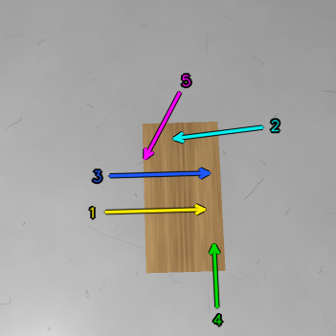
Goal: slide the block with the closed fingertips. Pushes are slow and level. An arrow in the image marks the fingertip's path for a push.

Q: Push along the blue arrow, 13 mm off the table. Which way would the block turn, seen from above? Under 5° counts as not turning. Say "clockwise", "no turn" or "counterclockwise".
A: clockwise
